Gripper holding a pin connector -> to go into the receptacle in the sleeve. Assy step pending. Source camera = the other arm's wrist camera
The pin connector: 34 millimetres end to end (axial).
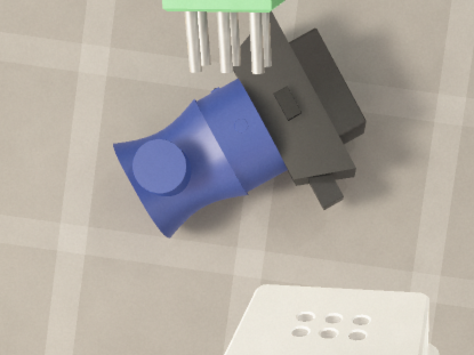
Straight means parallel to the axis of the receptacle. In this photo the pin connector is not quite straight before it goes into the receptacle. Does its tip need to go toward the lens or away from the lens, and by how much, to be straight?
Away from the lens, 3°
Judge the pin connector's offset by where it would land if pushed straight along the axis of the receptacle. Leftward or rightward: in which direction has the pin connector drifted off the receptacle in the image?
Leftward
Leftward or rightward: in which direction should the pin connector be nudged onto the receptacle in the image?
Rightward
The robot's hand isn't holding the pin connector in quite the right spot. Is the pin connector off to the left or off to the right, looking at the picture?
It's off to the left.
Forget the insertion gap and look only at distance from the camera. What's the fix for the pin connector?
Move it toward the camera.
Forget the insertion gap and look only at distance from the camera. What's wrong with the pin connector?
Too far from the camera.
